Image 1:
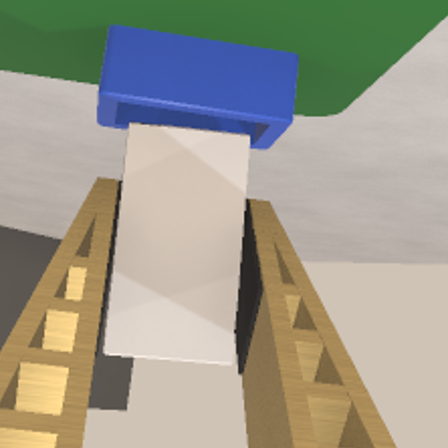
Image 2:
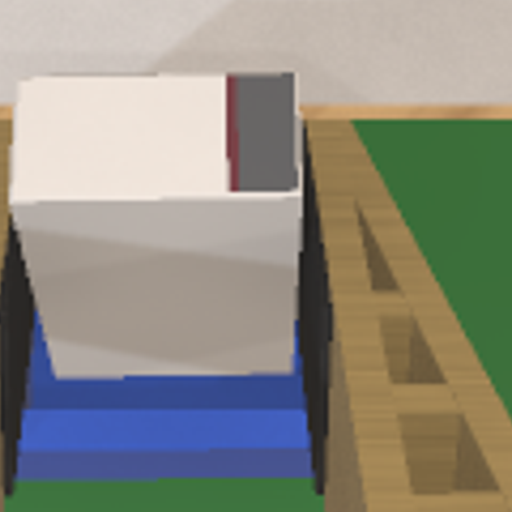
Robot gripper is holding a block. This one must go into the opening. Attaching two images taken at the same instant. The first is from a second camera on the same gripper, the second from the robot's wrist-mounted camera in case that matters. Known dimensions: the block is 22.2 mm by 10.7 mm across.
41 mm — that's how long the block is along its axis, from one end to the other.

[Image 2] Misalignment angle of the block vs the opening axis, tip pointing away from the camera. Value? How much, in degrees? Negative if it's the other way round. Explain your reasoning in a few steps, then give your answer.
If it were straight, the block would be seen about 17° from end-on
It's seen about 20° from end-on
Its tail end leans 20 - 17 = 3° farther from the camera, so its tip points closer to the camera
So: -3

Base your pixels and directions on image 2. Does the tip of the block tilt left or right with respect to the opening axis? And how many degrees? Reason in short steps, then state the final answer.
Tip at [174, 322]
30 mm back along its center line: [161, 191]
If it were straight, that would be at [176, 213]
The difference has a component of 14.8 px left
At about 12.29 px/mm, that's 14.8 / 12.29 = 1.2 mm
Its tail end leans asin(1.2 / 30) = 2° that way, so its tip points right
So: Right, 2°

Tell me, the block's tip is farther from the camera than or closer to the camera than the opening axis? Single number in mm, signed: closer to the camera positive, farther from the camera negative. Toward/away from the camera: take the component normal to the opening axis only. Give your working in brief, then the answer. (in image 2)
Image 2: tip at [174, 322], opening at [171, 324]
Image 1: tip at [187, 132], opening at [189, 124]
Let g be the gap along the axis, d the offset away from image 2's camera, and s the offset to the right in image 2
s ≈ 0.2 mm
In image 2 it looks 0.2 mm out along the axis: 0.29 g + 0.96 d = 0.2
In image 1 it looks 1.6 mm out along the axis: 0.97 g + 0.26 d - 0.03 s = 1.6
Solving: g = 1.7 mm, d = -0.3 mm
So: 0.3

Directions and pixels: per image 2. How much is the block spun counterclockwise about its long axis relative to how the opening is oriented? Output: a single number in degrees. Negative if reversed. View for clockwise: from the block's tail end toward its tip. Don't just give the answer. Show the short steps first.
Across its tip, its midline runs from [58, 324] to [290, 320]
Matched to the opening, that would run from [58, 324] to [290, 320]
So it's rolled about 0°
So: 0
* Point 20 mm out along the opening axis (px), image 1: [176, 229]
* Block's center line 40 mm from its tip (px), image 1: [166, 353]
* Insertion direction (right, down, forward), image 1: [0.12, -0.95, 0.29]
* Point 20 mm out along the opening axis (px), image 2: [172, 257]
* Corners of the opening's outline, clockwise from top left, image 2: [30, 243], [312, 242], [318, 408], [23, 410]
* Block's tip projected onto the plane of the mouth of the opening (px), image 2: [174, 327]
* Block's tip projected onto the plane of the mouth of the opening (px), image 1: [188, 123]

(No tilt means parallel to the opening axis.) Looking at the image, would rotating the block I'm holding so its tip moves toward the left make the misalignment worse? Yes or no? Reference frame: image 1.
Yes

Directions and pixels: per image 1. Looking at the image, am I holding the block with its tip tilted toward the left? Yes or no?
Yes
